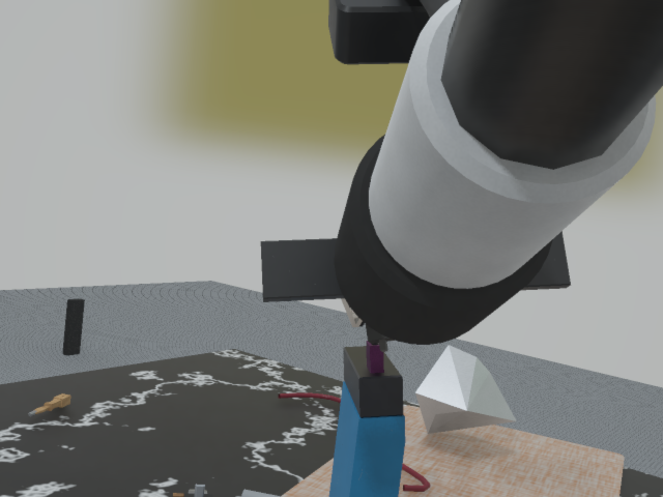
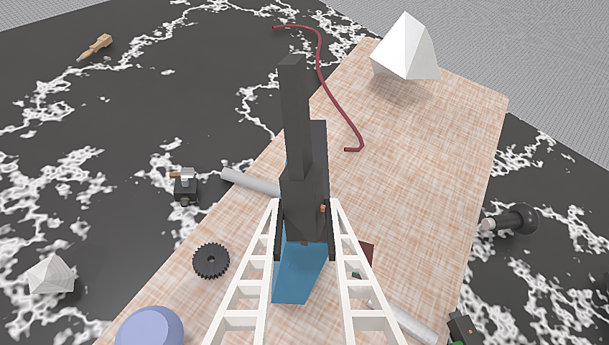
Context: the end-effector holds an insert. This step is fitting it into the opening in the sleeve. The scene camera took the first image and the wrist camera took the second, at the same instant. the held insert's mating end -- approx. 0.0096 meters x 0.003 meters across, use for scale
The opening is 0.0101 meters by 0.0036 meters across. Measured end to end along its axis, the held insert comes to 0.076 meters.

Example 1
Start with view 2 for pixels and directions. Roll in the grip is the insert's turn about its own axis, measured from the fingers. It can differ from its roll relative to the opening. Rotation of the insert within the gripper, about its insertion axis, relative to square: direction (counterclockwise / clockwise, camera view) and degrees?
clockwise, 15°
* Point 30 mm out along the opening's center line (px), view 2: [307, 139]

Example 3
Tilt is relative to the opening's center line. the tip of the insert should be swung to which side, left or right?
left
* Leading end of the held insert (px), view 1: [384, 350]

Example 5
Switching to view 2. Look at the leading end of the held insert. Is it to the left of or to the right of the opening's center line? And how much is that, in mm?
0.3 mm right
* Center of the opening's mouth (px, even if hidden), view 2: [306, 180]
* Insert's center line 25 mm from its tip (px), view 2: [303, 190]

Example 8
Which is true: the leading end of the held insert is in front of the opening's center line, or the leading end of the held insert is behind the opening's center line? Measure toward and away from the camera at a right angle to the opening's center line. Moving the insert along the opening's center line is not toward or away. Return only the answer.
In front

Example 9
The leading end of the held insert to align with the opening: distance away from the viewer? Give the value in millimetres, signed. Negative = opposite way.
33.2

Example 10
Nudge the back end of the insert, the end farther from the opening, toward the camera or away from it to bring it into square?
Toward the camera

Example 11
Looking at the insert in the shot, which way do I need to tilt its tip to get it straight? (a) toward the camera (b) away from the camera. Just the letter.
b
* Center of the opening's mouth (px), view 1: [374, 342]
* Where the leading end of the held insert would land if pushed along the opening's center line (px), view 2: [306, 241]
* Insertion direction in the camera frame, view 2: [0.00, 0.61, 0.79]
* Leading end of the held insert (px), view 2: [307, 238]

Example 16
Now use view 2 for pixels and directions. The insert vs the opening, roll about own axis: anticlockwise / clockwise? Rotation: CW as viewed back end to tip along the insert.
Clockwise

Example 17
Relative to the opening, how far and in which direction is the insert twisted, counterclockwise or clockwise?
It's twisted 15° clockwise.
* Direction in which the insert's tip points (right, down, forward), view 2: [0.07, 0.84, 0.53]
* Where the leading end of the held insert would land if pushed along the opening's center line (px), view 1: [384, 357]
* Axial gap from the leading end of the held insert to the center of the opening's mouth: 3.2 mm
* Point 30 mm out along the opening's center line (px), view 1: [373, 289]

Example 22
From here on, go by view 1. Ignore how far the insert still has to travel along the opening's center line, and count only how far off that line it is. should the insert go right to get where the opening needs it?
no

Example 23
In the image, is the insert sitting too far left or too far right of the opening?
Right
